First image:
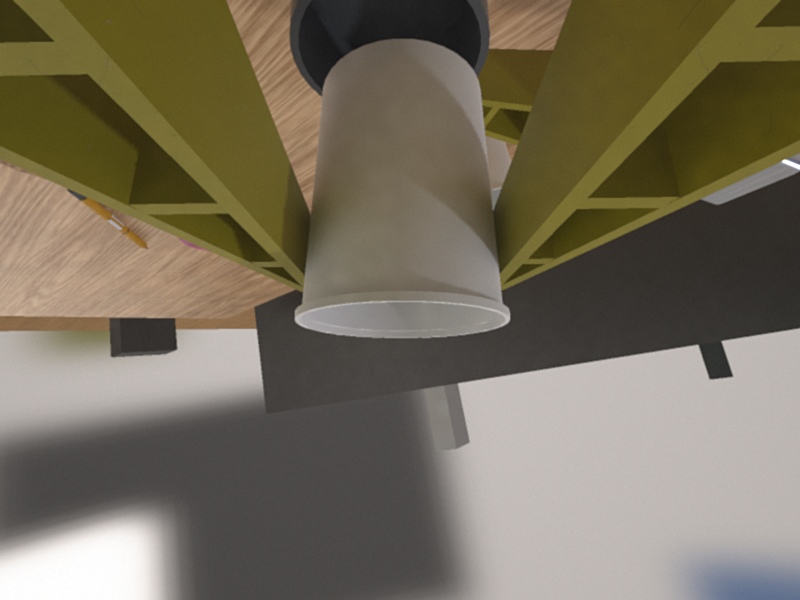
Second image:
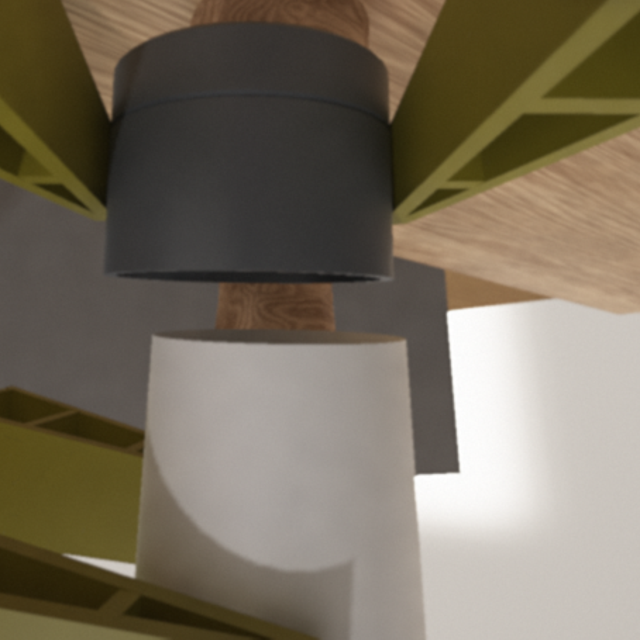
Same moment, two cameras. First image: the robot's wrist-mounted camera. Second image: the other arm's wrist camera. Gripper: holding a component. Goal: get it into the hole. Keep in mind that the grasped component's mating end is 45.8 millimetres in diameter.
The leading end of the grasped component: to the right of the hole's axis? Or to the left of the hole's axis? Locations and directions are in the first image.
Right

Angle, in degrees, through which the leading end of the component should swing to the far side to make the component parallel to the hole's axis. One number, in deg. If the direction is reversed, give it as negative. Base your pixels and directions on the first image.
0

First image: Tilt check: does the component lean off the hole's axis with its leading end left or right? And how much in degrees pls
0°

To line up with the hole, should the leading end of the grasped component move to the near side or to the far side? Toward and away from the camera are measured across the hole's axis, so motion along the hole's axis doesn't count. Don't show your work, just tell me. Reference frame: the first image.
Near side
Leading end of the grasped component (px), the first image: (401, 103)
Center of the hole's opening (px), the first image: (389, 55)
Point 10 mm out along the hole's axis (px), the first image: (390, 85)
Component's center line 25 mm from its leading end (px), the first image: (401, 180)
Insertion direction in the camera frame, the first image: [-0.01, -0.97, 0.23]
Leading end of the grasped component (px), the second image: (277, 335)
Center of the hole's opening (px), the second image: (247, 278)
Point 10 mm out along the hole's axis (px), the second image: (247, 330)
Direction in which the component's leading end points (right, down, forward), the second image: [0.01, -0.99, 0.15]
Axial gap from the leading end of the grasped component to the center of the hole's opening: 10.6 mm
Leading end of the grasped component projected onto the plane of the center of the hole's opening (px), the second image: (277, 277)
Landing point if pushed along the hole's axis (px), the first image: (401, 73)
